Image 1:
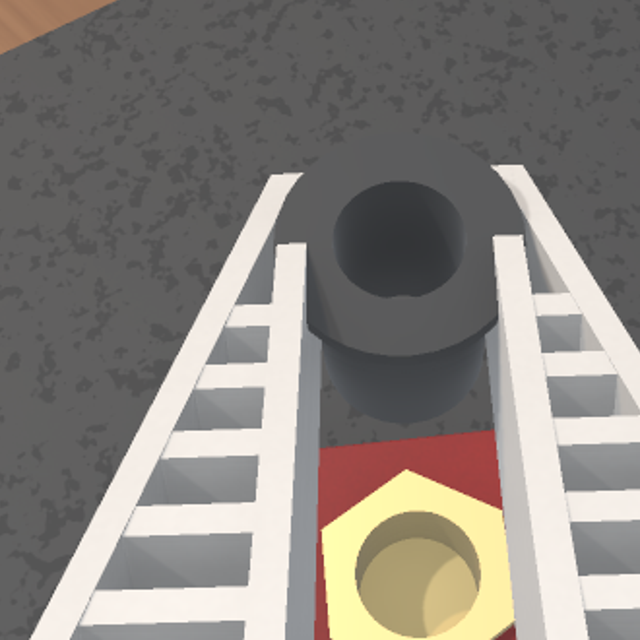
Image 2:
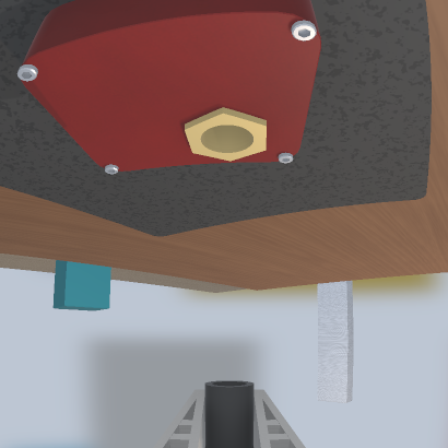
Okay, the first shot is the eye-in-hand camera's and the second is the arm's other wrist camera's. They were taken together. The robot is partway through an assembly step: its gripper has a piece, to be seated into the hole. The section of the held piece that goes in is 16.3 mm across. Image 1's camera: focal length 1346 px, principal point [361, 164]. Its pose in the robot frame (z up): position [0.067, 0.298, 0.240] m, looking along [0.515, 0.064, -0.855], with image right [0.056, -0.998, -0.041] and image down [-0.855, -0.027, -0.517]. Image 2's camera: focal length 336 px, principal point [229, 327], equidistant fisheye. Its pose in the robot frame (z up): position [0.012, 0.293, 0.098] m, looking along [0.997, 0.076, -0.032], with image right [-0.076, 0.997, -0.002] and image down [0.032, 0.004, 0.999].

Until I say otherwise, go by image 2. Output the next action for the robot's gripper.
It's lined up and straight, so push it straight in.

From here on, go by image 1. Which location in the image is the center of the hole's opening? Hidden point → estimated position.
[417, 572]

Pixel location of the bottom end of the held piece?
[403, 347]

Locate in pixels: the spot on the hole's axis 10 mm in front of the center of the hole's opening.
[417, 555]

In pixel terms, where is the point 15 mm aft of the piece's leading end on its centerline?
[401, 282]

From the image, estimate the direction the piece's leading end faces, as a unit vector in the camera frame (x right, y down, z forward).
[0.04, 0.52, 0.85]

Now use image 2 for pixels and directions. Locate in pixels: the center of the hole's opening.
[227, 139]

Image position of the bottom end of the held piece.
[229, 383]

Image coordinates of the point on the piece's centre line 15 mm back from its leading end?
[229, 427]

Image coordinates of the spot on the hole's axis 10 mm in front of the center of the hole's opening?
[227, 161]

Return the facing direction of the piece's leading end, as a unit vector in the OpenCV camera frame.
[0.00, -1.00, 0.03]

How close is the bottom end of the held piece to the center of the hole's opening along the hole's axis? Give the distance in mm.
89.2 mm

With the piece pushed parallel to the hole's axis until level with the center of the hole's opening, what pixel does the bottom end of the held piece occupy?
[229, 139]

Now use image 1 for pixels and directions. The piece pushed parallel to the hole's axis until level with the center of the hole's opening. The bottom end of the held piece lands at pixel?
[411, 573]
